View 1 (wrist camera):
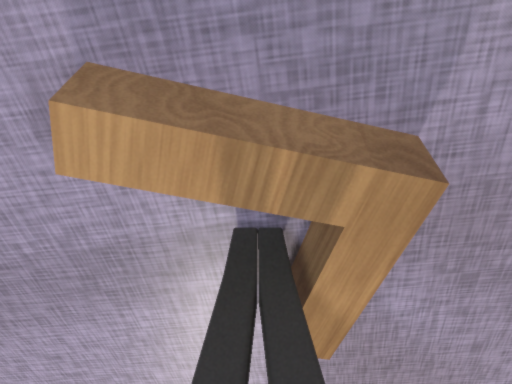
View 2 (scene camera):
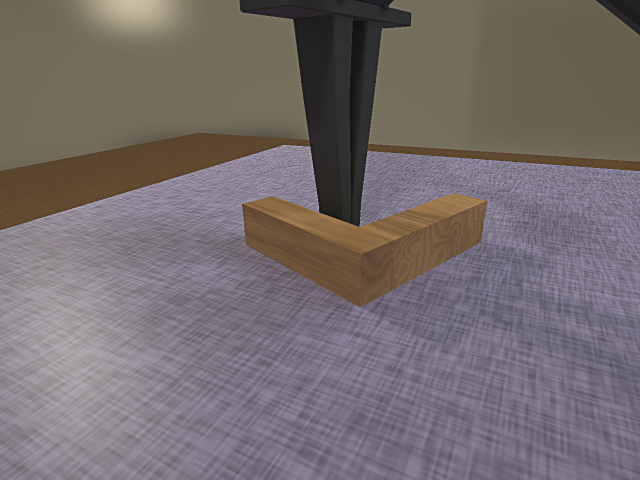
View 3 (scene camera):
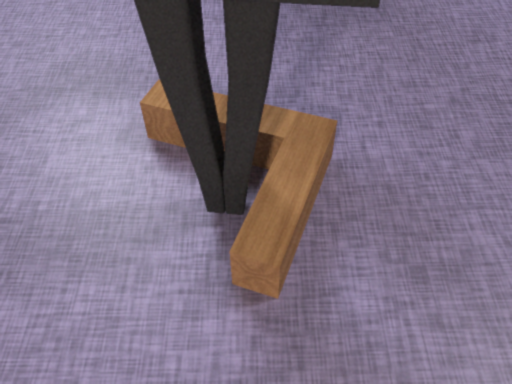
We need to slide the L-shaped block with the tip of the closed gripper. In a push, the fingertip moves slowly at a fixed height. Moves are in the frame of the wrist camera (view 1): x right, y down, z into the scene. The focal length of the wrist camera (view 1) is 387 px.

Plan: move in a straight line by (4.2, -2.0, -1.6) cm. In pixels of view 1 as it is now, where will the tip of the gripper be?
(406, 177)

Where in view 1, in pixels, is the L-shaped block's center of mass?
(290, 211)

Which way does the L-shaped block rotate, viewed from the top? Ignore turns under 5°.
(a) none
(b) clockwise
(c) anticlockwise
c
